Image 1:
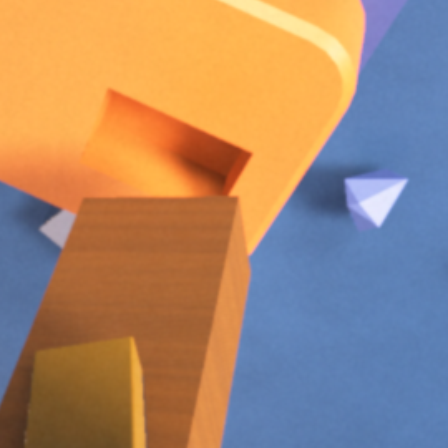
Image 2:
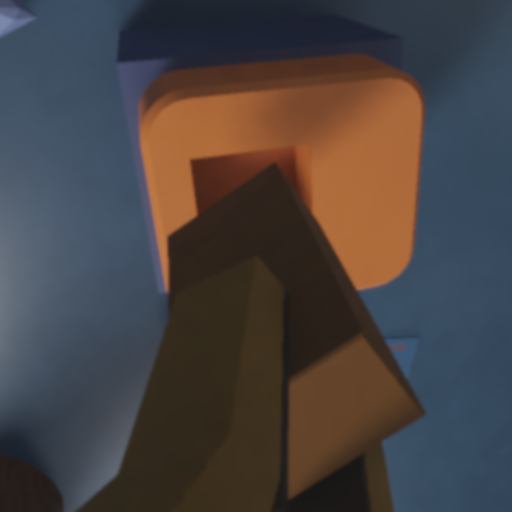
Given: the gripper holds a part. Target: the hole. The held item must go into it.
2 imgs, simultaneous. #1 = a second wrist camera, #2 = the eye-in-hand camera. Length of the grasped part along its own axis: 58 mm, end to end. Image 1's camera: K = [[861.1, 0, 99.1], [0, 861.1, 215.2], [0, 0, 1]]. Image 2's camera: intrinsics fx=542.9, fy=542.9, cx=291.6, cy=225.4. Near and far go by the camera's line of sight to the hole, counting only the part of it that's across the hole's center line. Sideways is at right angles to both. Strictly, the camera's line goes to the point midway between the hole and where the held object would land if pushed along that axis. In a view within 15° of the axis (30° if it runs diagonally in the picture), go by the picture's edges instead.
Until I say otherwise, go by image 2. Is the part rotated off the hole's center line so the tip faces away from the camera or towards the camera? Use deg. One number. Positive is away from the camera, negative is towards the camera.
+1
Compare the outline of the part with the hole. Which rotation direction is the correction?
Clockwise
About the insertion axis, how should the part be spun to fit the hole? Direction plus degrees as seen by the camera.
CW 30°
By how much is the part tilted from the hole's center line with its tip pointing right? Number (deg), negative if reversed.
+3
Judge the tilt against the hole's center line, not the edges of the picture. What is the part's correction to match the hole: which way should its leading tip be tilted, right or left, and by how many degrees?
Left, 3 degrees
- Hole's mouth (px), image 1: [162, 157]
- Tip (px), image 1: [168, 233]
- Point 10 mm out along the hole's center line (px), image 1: [149, 189]
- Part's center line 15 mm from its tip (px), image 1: [151, 293]
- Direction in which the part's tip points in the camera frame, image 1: [0.25, -0.66, 0.71]
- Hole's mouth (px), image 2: [254, 189]
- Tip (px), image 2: [244, 228]
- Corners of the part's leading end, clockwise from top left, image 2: [167, 235], [275, 160], [318, 221], [217, 289]
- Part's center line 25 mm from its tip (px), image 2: [263, 292]
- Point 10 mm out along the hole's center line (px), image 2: [263, 206]
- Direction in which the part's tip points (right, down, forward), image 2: [-0.21, -0.45, 0.87]
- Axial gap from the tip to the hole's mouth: 19.1 mm
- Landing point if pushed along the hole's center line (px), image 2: [230, 193]
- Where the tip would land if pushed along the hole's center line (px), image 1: [191, 170]
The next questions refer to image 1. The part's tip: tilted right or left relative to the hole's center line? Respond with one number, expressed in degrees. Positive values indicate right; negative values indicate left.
-3
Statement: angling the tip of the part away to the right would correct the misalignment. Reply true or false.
true
